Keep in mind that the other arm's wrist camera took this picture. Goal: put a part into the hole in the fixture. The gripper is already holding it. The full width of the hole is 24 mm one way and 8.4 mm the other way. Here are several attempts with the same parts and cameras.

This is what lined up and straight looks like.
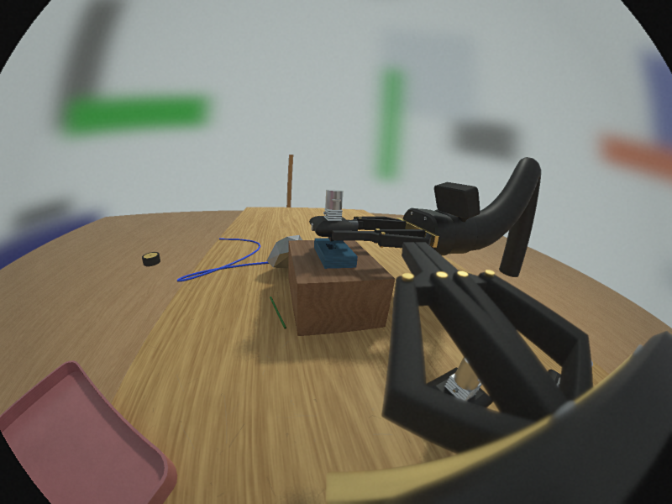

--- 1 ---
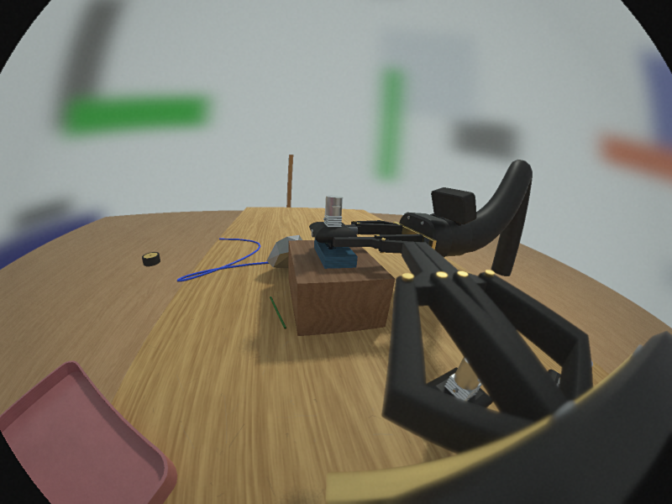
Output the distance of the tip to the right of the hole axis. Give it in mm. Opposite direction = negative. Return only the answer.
0.3

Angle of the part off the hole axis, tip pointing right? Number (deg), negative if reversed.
0
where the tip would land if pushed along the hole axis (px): (330, 246)
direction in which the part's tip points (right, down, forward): [-0.07, 0.94, 0.33]

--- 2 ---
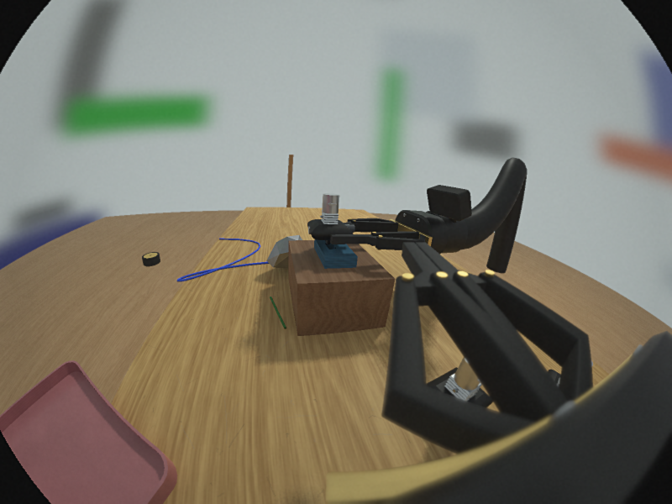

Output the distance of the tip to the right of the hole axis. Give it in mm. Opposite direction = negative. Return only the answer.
-3.7

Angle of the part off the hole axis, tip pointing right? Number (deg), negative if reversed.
0
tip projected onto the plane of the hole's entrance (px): (327, 244)
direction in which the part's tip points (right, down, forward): [-0.07, 0.94, 0.33]
